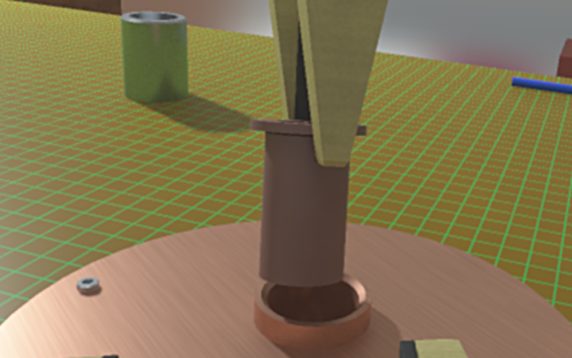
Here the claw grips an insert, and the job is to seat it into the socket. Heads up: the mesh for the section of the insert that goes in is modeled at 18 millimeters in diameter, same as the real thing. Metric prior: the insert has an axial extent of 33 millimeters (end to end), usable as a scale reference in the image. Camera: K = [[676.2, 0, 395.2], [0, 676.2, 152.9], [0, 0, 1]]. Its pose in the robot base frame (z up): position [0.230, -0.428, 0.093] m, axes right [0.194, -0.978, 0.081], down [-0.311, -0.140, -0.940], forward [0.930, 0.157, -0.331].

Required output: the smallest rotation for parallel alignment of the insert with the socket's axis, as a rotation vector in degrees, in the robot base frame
[4, -15, 0]
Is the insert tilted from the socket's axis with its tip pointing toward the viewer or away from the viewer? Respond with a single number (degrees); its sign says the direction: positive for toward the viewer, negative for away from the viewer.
16
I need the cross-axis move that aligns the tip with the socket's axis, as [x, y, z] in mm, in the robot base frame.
[1.3, -2.5, 0.0]
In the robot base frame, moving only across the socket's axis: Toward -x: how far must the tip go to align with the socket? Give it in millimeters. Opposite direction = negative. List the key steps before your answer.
Move to the right ≈ 2.8 mm, along [0.29, -0.96, 0.00]
Move away from the viewer ≈ 0.5 mm, along [0.96, 0.29, 0.00]
x: 2.8 × 0.29 + 0.5 × 0.96 = 1.3 mm
So: -1.3
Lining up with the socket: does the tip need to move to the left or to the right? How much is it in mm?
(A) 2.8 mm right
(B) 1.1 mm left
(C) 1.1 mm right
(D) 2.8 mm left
A
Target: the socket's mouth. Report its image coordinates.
(313, 292)
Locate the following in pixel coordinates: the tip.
(301, 275)
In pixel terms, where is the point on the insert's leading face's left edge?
(258, 274)
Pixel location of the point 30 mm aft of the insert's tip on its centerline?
(308, 135)
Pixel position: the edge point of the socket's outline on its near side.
(313, 319)
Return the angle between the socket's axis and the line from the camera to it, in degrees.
59 degrees
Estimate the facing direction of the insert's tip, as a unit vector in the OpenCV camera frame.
[-0.06, 1.00, 0.07]
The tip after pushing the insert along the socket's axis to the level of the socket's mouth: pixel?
(300, 294)
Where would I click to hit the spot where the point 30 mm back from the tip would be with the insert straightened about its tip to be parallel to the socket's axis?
(306, 142)
